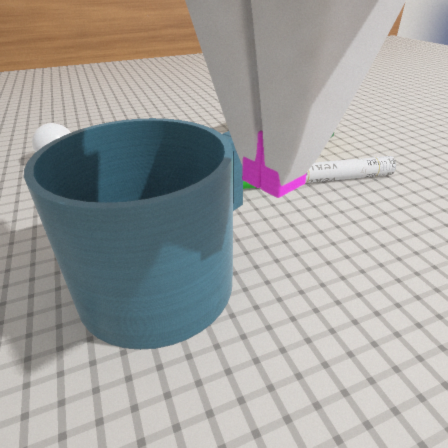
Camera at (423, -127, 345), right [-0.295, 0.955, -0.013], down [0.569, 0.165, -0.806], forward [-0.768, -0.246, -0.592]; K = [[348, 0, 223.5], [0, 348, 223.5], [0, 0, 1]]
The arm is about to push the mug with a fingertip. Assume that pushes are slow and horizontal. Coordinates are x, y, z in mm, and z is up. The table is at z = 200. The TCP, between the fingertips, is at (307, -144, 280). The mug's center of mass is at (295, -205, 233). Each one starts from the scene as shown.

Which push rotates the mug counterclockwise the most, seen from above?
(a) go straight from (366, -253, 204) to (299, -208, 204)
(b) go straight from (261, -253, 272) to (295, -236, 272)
(b)

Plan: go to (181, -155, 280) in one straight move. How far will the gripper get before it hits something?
All the way

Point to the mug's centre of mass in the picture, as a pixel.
(156, 232)

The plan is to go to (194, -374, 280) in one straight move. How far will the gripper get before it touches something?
About 10 mm

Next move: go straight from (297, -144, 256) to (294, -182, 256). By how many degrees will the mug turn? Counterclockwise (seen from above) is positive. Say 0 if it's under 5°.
0

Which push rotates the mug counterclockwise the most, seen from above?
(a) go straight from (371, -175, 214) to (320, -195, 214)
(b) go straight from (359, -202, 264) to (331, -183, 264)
(b)
